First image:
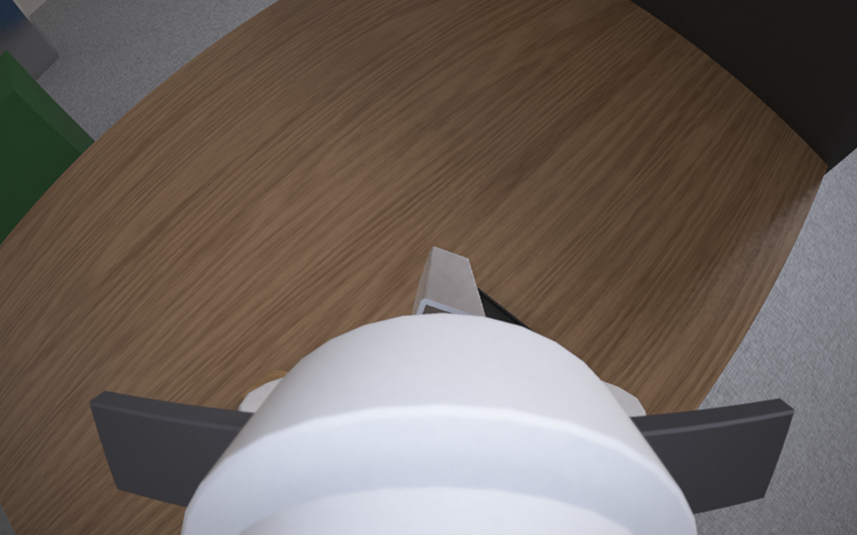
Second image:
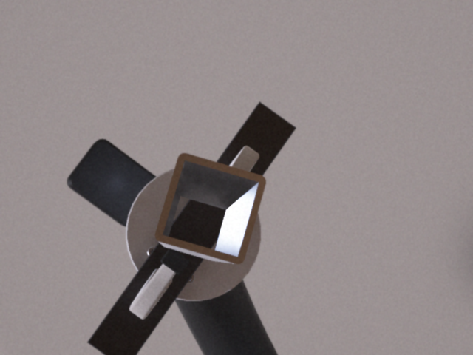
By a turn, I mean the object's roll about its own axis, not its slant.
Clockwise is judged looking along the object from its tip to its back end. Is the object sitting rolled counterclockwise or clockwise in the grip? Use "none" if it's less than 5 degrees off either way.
counterclockwise
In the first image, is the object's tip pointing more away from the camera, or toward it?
away
